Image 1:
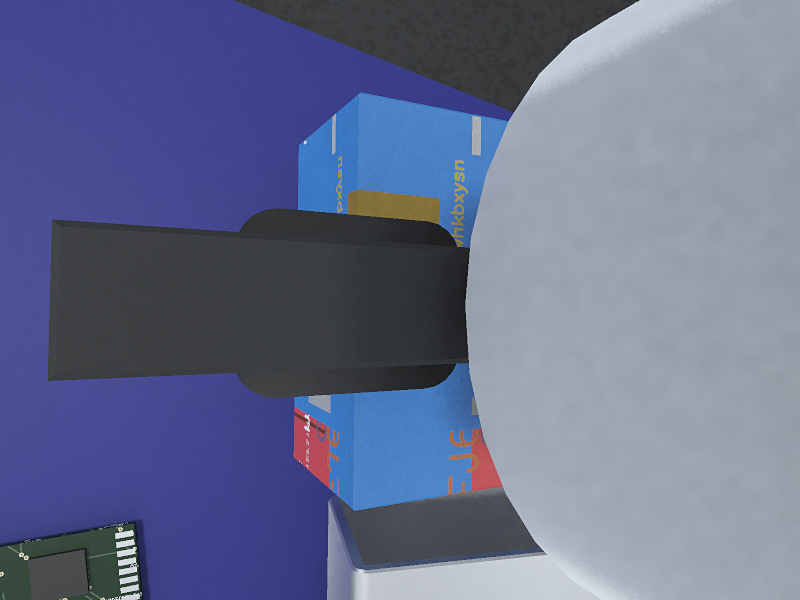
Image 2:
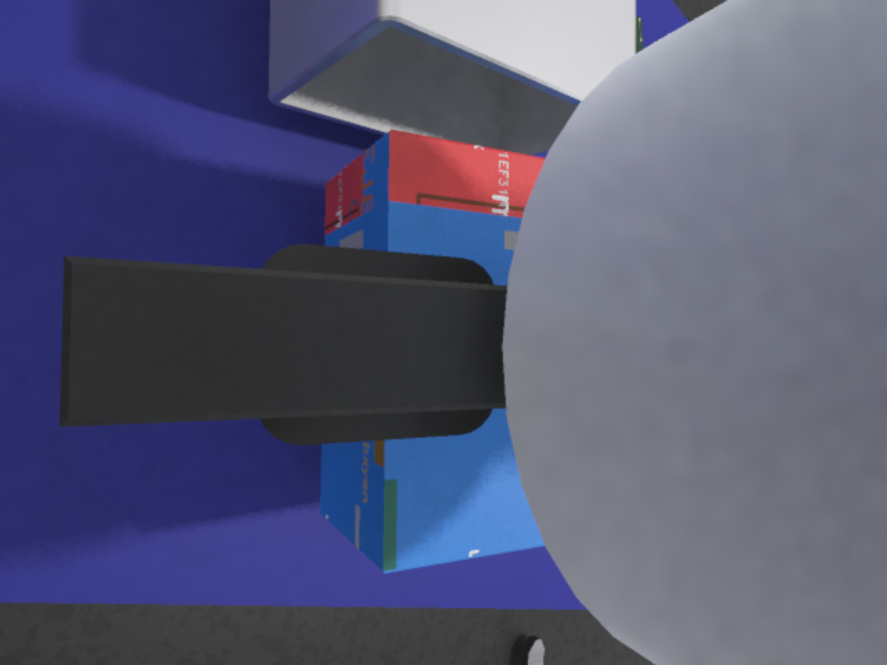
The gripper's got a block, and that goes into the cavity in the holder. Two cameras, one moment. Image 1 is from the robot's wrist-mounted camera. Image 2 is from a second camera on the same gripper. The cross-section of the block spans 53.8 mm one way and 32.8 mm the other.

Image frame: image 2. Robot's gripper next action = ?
Roll the block 13° clockwise, as seen from its back end. Shift the block 5.6 mm left and 5.0 mm toward the camera. Then guide it straight in.
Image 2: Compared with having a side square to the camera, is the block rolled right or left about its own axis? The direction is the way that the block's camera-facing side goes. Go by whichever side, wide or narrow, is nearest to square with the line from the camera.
Right
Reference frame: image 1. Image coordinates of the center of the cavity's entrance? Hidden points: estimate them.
[483, 514]
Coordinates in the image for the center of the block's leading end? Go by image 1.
[448, 464]
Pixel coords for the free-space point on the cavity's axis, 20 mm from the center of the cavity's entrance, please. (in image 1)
[484, 415]
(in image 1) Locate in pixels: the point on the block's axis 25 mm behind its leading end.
[450, 338]
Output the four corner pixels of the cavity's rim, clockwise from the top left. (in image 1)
[338, 497], [562, 481], [653, 535], [364, 565]
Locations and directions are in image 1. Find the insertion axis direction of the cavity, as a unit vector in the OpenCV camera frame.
[-0.01, 1.00, -0.02]
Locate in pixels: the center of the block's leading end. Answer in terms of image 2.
[488, 179]
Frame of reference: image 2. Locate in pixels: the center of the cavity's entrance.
[459, 114]
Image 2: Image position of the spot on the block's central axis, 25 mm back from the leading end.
[487, 310]
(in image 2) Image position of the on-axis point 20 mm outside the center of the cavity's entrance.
[458, 223]
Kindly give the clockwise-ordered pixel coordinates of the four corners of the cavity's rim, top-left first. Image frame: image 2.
[279, 101], [389, 26], [624, 125], [499, 164]
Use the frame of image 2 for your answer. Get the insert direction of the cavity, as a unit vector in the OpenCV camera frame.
[0.01, -1.00, 0.02]
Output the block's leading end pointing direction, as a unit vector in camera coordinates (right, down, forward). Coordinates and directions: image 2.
[0.01, -1.00, 0.02]
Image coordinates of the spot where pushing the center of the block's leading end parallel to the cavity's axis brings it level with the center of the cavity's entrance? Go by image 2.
[489, 124]
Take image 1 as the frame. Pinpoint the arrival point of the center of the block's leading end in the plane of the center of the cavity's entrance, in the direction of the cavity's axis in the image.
[448, 518]
